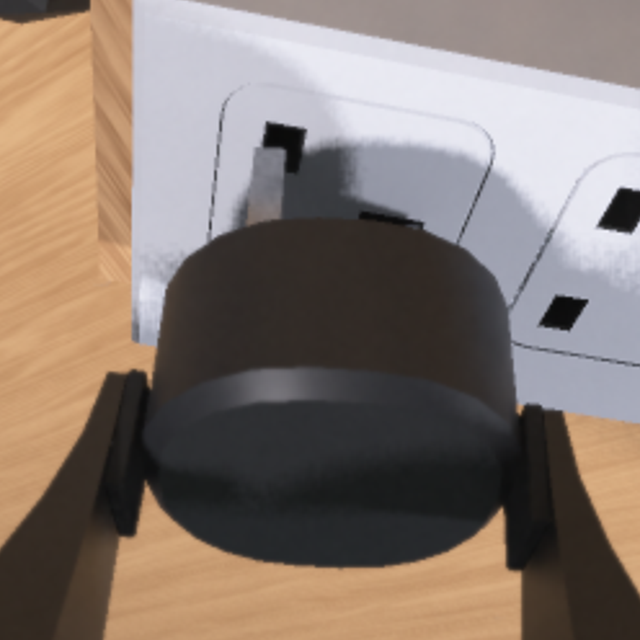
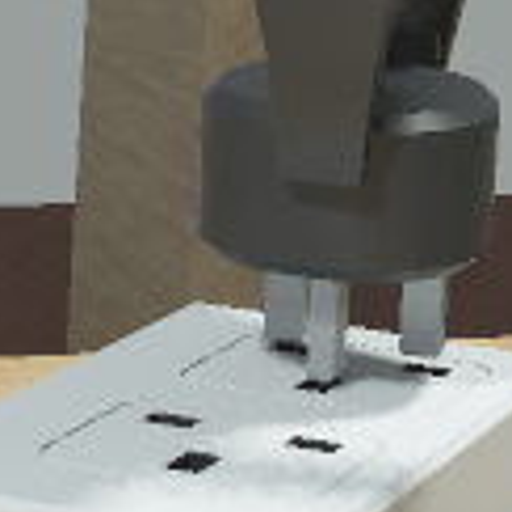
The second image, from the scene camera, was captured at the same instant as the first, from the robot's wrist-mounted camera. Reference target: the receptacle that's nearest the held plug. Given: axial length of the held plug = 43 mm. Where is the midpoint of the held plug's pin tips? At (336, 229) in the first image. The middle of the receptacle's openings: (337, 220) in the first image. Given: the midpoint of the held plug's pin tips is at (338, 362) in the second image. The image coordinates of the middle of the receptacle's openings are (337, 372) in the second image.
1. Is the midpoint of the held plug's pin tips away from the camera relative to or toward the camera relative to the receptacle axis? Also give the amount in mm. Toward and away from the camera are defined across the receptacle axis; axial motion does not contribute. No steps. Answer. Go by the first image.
0 mm
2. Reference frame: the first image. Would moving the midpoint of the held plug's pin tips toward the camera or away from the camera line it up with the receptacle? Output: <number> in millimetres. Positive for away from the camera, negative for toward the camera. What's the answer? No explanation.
0
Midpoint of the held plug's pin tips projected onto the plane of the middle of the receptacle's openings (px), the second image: (337, 372)
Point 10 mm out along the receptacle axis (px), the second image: (342, 308)
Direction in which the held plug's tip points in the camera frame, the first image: [0.04, -0.85, 0.53]
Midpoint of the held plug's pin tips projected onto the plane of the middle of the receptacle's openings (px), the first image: (336, 221)
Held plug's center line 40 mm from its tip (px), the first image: (328, 472)
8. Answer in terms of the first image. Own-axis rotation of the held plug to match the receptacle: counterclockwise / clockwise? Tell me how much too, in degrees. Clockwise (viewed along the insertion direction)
Clockwise, 6.9°
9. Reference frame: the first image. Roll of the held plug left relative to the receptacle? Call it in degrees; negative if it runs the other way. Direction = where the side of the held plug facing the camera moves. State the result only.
6.9
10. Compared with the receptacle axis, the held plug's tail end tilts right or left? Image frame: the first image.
Right
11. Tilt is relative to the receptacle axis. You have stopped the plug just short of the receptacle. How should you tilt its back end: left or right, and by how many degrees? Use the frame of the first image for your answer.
Left, 2.1°
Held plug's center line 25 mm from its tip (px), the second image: (346, 203)
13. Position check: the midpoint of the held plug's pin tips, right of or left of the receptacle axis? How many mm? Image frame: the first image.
0 mm
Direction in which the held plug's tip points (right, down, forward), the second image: [-0.05, 0.99, 0.16]
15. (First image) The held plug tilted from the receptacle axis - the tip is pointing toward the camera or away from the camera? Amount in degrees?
Toward, 0.4°
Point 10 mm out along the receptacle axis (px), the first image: (333, 273)
